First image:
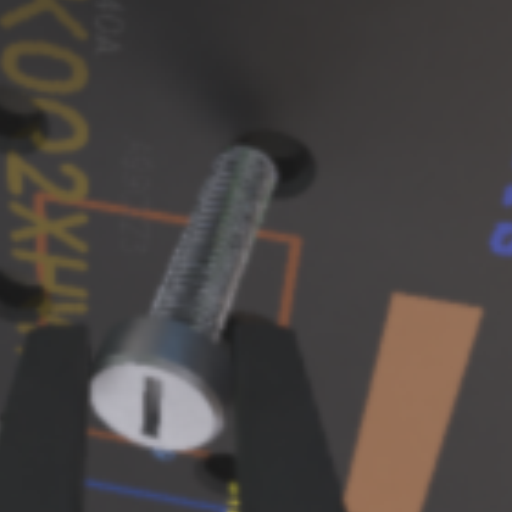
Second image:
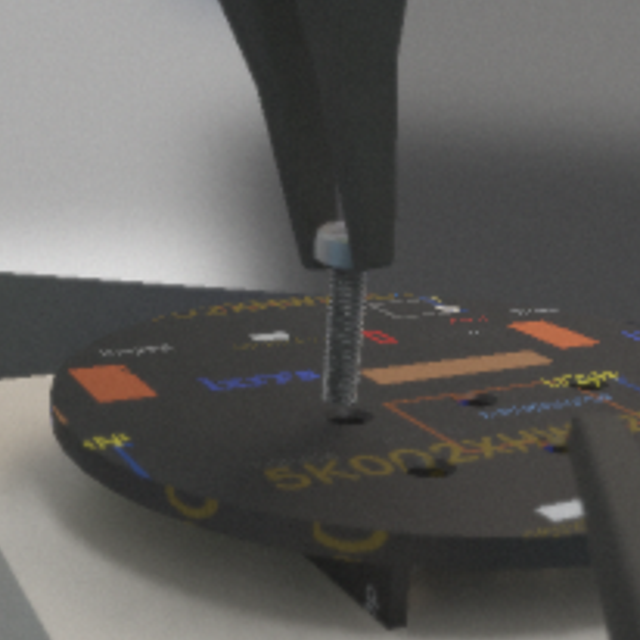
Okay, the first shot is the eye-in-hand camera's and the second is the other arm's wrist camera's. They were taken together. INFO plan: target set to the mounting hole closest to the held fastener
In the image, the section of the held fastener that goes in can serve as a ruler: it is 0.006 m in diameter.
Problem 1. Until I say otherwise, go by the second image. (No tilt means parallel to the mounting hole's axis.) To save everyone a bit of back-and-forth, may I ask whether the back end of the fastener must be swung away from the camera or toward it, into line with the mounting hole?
Away
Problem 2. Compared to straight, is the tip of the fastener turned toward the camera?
No
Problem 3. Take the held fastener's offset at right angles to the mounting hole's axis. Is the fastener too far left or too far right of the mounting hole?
left
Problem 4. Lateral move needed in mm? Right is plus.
1.5 mm
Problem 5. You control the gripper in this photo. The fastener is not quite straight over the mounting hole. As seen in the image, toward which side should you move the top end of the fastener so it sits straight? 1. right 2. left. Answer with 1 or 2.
2
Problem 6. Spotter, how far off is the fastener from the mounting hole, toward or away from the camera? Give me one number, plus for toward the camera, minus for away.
+3.0 mm
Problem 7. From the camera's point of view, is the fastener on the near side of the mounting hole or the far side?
The near side.
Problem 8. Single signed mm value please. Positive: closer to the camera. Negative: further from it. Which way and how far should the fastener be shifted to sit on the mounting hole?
-3.0
